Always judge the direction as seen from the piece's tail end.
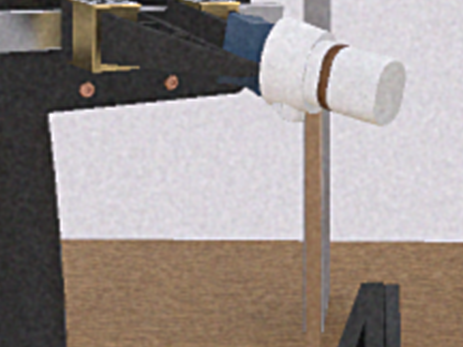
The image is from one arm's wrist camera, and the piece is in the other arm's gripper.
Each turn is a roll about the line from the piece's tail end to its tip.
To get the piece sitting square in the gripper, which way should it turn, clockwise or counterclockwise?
Clockwise
